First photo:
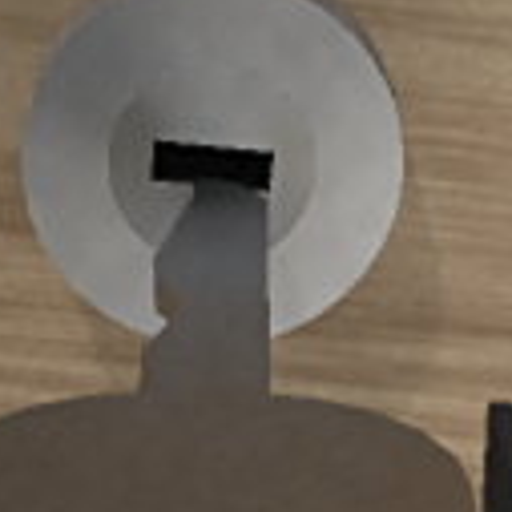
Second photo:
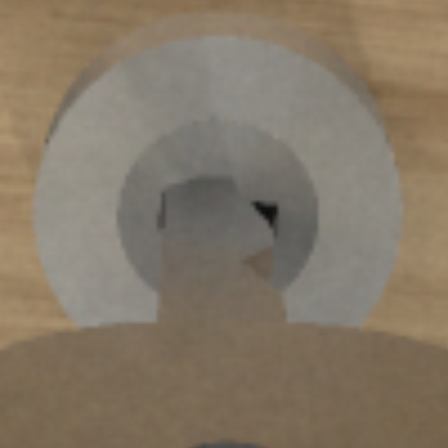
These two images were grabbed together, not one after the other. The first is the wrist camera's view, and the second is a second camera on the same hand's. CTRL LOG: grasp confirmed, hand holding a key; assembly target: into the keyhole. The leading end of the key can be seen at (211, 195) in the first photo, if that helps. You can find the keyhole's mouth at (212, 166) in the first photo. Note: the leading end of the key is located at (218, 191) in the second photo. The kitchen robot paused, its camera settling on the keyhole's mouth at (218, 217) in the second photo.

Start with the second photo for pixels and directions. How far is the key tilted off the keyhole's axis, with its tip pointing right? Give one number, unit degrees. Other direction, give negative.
-1
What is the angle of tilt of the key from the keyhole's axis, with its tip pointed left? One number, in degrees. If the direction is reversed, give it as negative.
1
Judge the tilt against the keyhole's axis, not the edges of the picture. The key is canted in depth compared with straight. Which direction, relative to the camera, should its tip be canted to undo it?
Toward the camera
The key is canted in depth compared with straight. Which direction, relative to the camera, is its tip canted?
Away from the camera
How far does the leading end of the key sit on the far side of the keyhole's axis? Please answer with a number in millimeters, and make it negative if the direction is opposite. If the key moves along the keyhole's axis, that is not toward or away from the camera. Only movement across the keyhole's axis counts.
-2
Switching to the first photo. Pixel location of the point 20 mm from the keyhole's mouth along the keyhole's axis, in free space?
(211, 270)
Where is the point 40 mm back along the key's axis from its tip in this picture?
(199, 484)
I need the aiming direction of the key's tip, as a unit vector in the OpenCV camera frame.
[0.02, -0.45, 0.89]
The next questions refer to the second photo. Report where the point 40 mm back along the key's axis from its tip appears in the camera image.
(225, 395)
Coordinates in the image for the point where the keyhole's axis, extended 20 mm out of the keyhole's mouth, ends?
(217, 325)
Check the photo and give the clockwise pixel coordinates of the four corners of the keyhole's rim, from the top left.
(162, 192), (278, 204), (273, 242), (158, 231)
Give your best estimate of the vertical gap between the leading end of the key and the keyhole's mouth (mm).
0 mm
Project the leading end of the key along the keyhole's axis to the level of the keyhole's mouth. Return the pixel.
(218, 190)
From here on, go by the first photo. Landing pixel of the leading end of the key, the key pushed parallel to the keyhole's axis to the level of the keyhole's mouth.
(211, 194)
